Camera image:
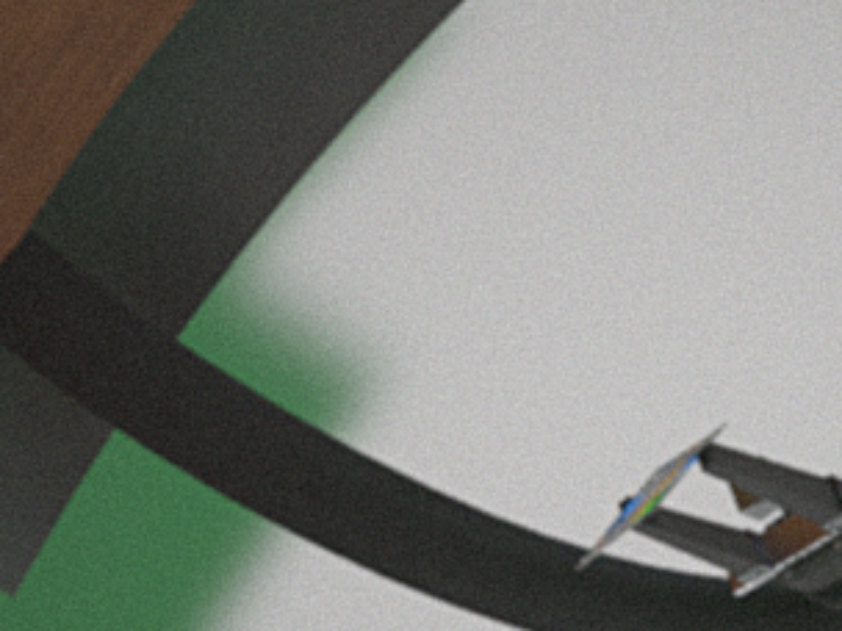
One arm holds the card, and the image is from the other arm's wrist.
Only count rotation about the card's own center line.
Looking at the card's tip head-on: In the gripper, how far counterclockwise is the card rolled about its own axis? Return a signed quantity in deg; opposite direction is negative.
14
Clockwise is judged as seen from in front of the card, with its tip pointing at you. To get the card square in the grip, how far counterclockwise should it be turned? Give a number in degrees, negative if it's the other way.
-14
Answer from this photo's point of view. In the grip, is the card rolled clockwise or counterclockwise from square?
counterclockwise
